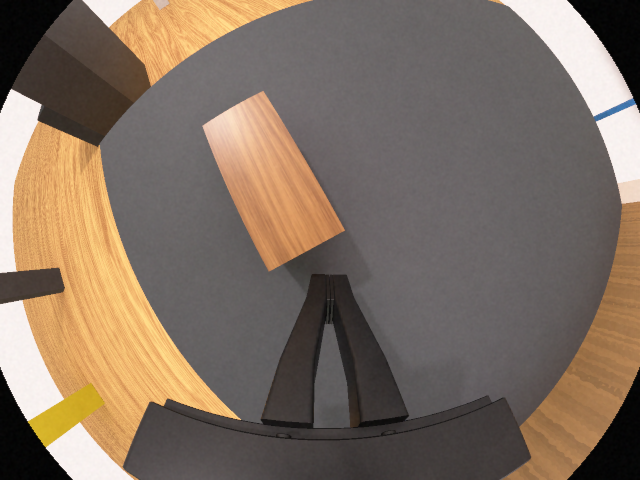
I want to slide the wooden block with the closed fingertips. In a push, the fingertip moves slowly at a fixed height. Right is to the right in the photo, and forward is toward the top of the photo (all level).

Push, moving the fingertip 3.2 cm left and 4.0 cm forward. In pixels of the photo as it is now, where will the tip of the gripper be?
[280, 227]

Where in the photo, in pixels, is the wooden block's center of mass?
[270, 179]

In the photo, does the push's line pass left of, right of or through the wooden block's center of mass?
Left of it

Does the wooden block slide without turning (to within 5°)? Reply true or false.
false
